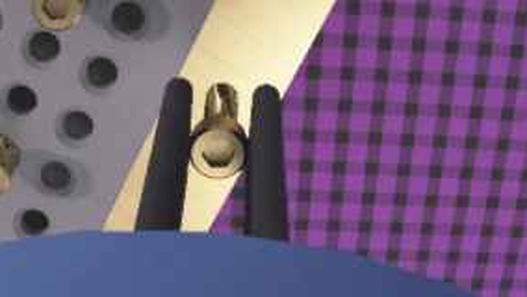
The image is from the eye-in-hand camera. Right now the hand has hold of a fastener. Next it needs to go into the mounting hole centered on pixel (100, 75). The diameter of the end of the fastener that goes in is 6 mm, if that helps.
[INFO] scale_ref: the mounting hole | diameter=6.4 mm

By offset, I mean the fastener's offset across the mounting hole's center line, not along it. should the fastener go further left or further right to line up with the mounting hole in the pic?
further left
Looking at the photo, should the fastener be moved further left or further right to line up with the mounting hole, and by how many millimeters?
Further left, 22.9 mm
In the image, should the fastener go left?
Yes
